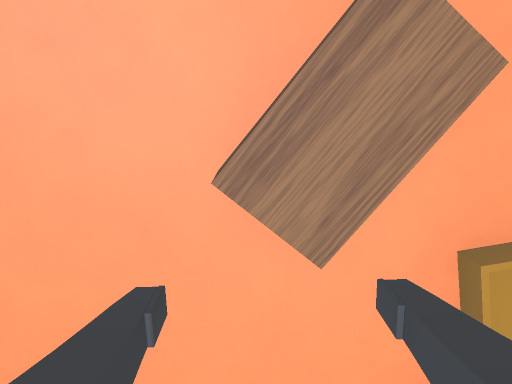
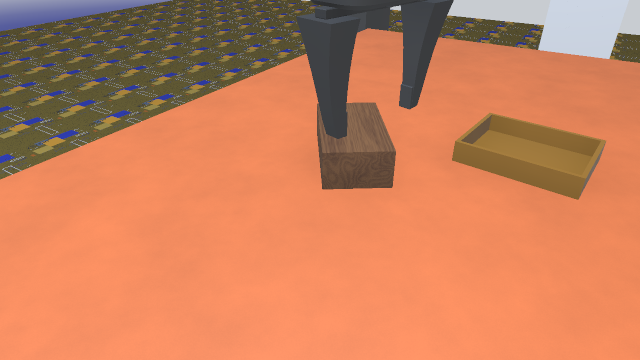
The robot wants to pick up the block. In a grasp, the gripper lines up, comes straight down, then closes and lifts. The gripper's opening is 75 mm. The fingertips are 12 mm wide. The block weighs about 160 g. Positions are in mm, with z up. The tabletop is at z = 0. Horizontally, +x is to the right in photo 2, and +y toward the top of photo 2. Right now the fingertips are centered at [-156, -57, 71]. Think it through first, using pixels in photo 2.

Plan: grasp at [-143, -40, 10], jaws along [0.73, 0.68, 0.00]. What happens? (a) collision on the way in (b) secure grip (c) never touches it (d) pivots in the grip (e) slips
Open fingertips: [354, 190] and [408, 161]
Their height above the table: 10 mm
Way in: clear.
The fingers overlap it by 26 mm from their tips.
They meet a corner or a slope.
That's too steep for friction to hold.
Answer: e
